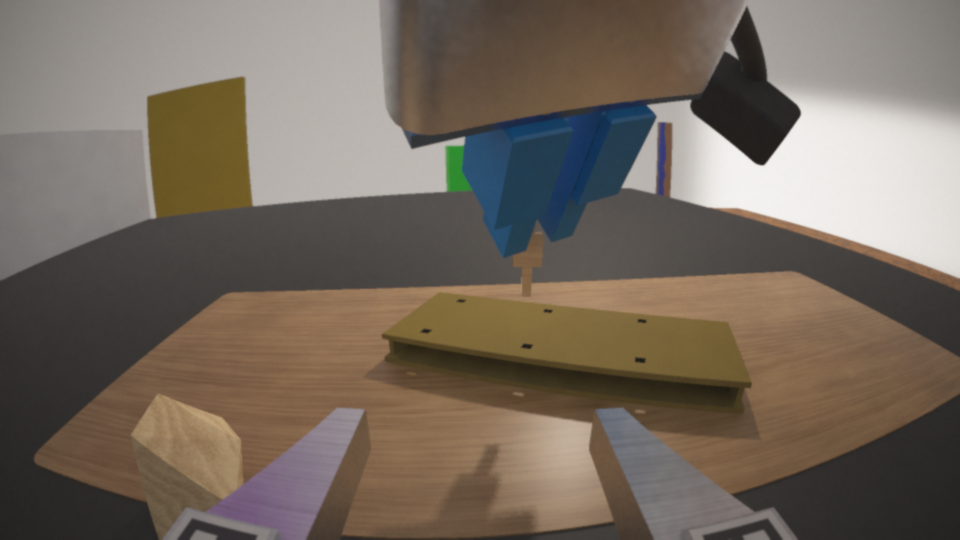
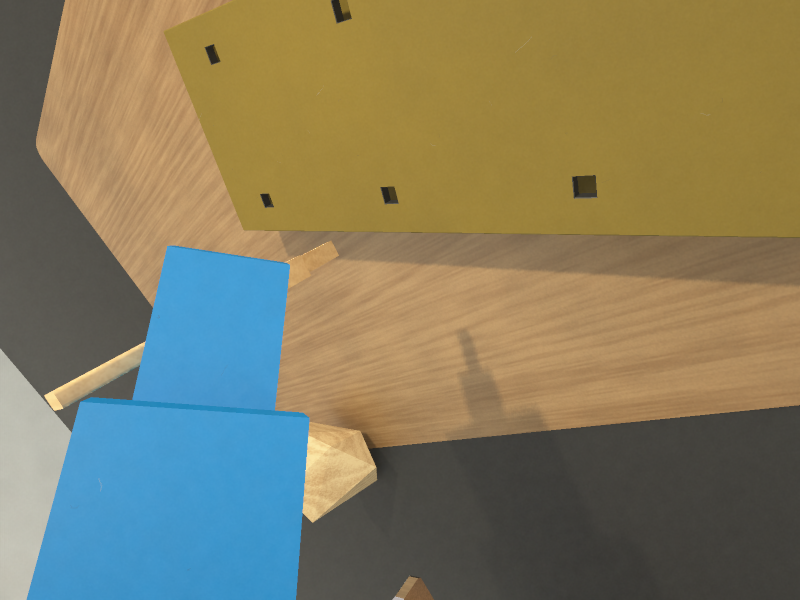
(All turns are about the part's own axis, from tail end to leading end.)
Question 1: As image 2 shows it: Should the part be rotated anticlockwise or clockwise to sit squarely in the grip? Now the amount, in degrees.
anticlockwise, 23.1°
